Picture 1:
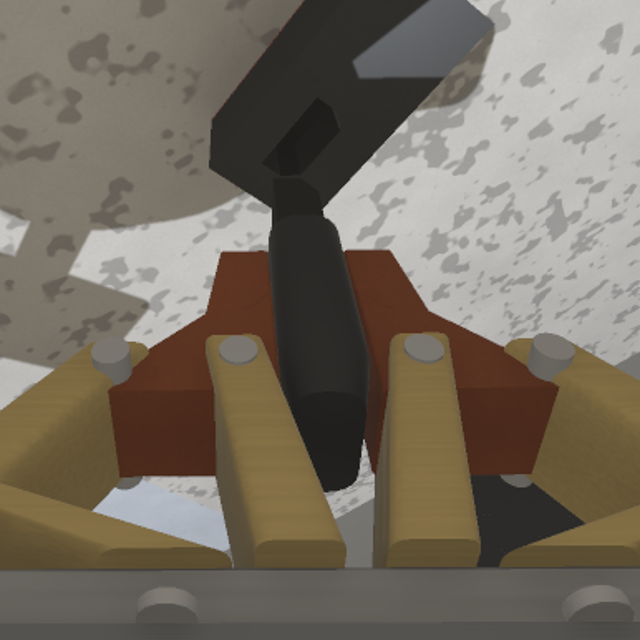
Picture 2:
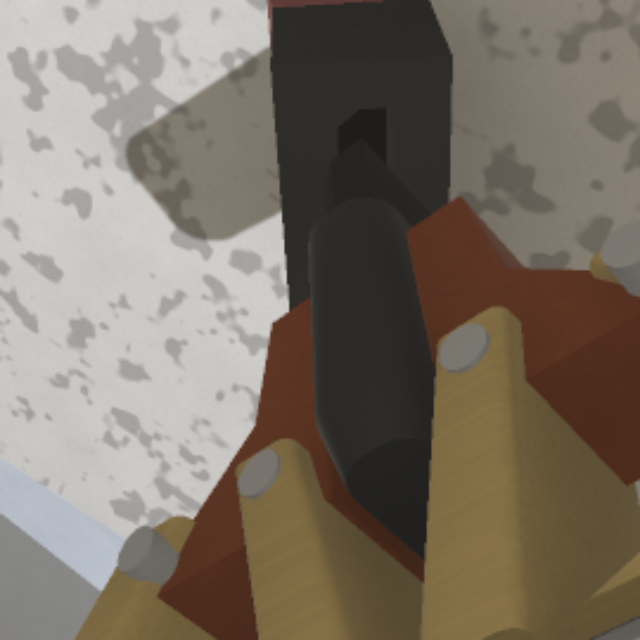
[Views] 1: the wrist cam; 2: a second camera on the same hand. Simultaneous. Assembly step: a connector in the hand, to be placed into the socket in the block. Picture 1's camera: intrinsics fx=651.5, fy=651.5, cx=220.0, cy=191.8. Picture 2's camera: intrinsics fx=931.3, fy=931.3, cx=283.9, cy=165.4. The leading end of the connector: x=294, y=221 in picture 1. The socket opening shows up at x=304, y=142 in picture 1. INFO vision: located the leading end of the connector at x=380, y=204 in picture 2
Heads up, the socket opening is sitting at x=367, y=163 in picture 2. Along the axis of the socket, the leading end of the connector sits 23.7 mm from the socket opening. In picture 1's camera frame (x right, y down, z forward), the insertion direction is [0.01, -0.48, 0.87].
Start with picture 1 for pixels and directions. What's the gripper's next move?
Turn the connector 37° clockwise, as seen from its back end. Move the connector 5.3 mm right and 4.3 mm to the near side. Then slide it straight in.
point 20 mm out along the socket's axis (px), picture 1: x=315, y=186
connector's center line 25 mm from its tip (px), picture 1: x=306, y=306
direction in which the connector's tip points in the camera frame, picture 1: [0.02, -0.49, 0.87]
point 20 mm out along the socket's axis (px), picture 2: x=377, y=232
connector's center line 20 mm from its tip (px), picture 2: x=396, y=293
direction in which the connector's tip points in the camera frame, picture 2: [0.00, -0.47, 0.88]
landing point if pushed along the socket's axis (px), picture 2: x=366, y=124
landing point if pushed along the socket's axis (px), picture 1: x=284, y=164

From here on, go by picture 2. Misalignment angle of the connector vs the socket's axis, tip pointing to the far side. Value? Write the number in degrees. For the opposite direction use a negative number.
1
